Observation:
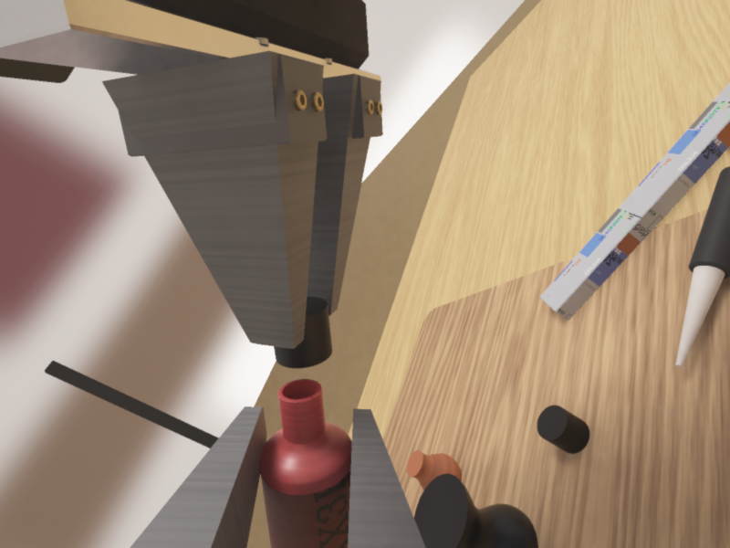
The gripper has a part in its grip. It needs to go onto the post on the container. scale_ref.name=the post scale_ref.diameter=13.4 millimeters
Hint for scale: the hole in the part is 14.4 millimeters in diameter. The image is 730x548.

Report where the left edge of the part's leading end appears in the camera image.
[275, 358]

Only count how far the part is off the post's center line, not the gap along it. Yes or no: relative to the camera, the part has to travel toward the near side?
Yes

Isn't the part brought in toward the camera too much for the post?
No

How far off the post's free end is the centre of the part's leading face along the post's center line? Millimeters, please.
5.6 mm

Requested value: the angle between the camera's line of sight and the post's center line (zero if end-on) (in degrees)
60.6 degrees

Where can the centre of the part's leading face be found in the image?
[304, 354]

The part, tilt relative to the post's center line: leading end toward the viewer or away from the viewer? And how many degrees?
Away, 2.1 degrees

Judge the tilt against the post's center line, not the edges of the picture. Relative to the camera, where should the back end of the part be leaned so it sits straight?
Away from the camera

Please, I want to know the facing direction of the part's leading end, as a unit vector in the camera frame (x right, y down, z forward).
[0.08, 0.95, 0.29]

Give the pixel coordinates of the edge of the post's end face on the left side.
[277, 392]

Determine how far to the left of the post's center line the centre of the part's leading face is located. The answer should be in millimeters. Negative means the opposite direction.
-2.4

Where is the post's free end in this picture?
[300, 389]

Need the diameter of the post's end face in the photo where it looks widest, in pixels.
44 px

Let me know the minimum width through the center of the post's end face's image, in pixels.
22 px

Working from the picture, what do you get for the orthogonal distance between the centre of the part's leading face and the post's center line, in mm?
12.7 mm
